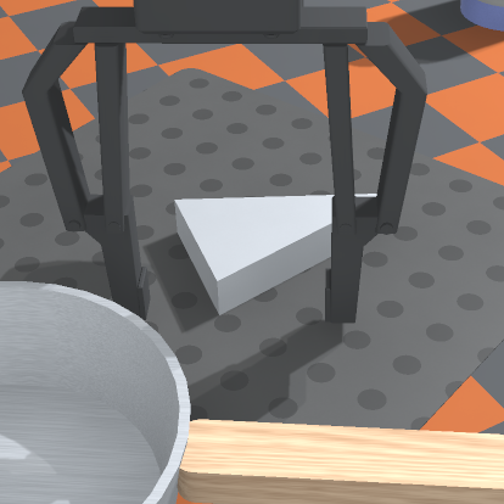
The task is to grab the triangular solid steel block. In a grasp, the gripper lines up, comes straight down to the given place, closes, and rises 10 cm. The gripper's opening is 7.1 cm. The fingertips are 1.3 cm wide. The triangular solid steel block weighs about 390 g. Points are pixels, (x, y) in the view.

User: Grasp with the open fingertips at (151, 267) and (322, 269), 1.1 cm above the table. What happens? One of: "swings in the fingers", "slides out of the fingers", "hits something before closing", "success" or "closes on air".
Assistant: slides out of the fingers
